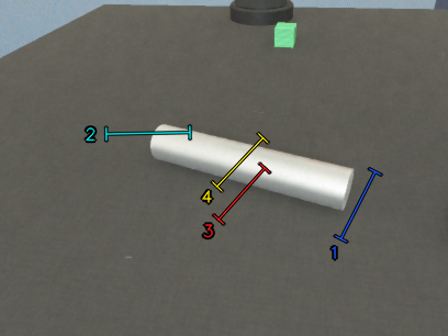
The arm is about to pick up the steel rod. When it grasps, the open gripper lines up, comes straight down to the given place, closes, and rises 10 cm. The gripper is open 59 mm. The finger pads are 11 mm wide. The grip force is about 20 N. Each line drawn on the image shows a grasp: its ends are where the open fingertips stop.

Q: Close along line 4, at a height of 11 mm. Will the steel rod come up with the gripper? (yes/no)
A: yes
